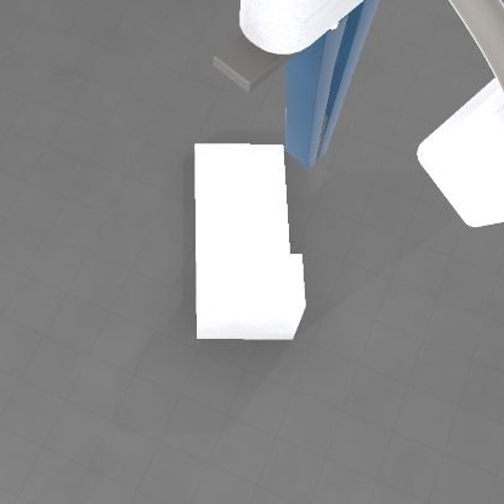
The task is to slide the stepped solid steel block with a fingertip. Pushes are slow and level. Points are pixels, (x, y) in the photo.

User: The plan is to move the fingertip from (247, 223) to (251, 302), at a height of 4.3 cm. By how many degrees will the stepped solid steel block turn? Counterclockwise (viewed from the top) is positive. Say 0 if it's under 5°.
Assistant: 0
